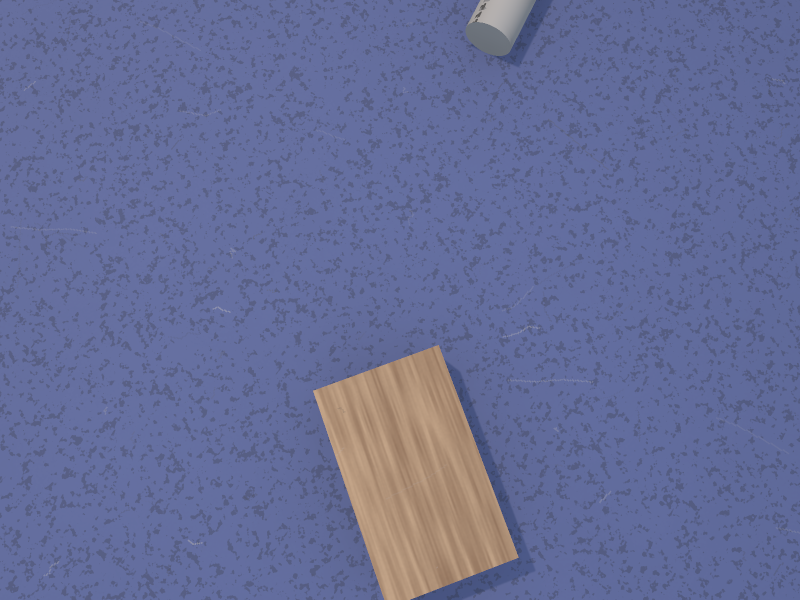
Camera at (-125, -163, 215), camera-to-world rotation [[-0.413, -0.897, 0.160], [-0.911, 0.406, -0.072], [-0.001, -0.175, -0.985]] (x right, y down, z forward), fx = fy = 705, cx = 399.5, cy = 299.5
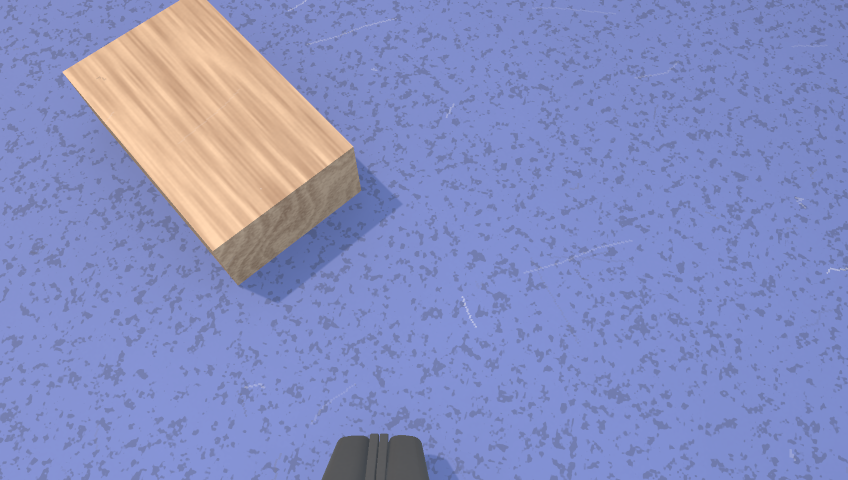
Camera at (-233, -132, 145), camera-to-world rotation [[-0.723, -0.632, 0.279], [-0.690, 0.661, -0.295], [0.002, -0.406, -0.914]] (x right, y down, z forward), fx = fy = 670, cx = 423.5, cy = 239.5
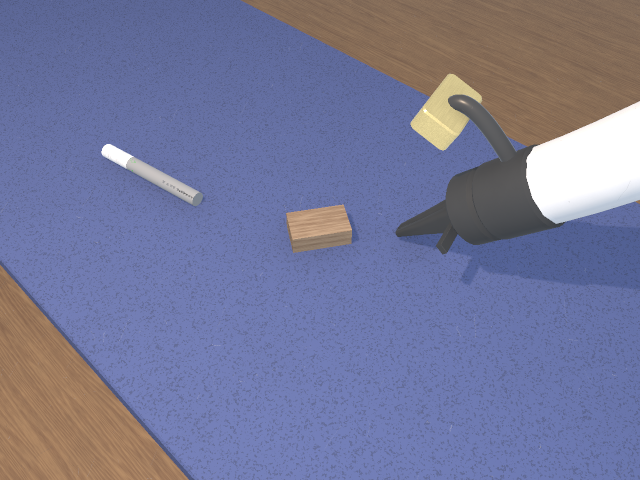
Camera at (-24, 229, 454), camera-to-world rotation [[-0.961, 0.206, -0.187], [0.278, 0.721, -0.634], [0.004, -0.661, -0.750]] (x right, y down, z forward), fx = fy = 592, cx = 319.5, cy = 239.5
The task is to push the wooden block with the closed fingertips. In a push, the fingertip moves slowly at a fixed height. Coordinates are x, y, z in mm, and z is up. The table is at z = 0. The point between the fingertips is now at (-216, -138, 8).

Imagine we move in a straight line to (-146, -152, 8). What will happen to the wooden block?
It slides, and turns clockwise by about 20° (seen from above).

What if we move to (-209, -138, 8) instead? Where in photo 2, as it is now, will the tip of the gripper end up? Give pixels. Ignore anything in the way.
(354, 420)
